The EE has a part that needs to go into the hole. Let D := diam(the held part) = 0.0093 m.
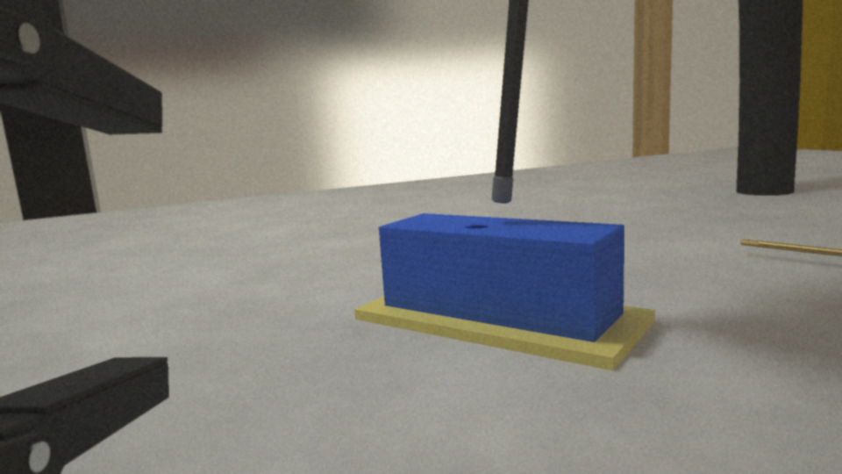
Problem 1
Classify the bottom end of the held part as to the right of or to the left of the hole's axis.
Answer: Right

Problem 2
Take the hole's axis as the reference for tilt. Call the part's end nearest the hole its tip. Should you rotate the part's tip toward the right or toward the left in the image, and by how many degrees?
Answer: Toward the right, 7°

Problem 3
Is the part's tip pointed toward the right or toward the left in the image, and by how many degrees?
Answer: Toward the left, 7°

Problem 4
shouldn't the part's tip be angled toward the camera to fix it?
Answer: yes

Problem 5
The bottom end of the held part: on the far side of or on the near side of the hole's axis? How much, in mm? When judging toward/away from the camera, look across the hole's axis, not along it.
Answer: Unclear from this view: probably between 3.0 mm to the near side and 7.0 mm to the far side. I'd look again from closer, or from another side.
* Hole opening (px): (477, 226)
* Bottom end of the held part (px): (501, 201)
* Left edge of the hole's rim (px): (465, 226)
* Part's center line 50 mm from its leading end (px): (511, 89)
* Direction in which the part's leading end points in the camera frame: [-0.05, 0.96, 0.28]
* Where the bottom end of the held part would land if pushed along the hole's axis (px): (502, 223)
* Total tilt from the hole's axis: 7 deg
